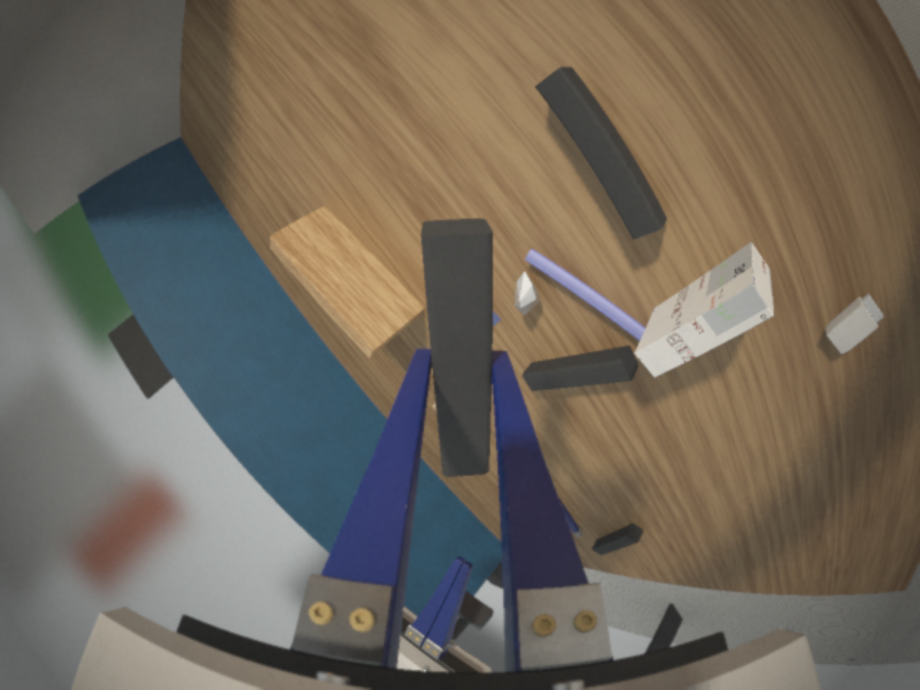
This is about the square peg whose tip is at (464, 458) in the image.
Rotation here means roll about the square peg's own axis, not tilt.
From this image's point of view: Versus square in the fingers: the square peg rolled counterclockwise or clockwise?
Counterclockwise
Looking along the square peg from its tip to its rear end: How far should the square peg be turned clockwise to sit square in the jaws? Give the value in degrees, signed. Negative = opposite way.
-5
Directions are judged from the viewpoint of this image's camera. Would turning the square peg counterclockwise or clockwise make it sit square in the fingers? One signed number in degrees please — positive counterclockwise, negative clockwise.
-5
